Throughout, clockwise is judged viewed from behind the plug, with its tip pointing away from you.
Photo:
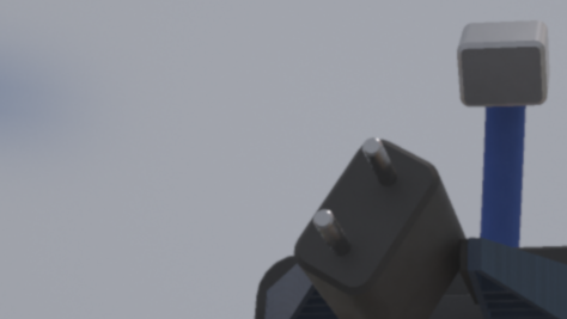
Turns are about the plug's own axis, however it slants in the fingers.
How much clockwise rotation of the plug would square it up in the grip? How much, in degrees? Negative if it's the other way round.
+30.9
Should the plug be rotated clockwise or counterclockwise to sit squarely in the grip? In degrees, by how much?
30.9° clockwise
